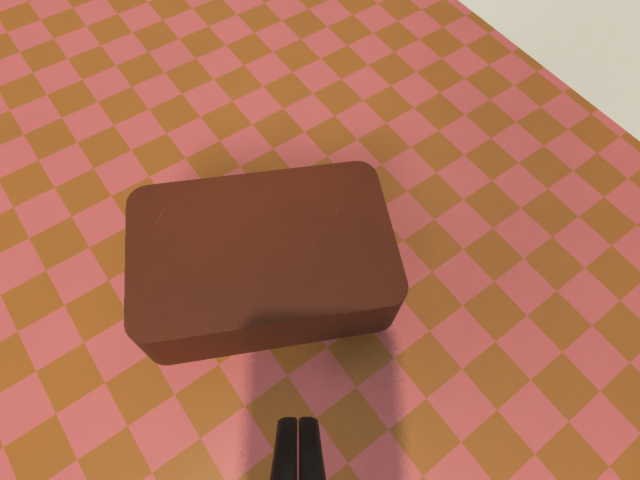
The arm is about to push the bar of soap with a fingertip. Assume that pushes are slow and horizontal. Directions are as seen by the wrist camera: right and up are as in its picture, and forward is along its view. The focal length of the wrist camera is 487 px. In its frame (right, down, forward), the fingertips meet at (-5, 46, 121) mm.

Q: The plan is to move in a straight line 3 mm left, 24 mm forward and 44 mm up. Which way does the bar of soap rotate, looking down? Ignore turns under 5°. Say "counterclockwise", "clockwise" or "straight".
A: counterclockwise

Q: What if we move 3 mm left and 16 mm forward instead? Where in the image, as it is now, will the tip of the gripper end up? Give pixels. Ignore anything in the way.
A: (290, 402)

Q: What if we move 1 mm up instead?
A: (297, 418)

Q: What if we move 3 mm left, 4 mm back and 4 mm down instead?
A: (283, 448)

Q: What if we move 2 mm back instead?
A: (297, 427)

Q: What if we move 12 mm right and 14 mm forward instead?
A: (344, 405)

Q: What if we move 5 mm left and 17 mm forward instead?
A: (283, 401)
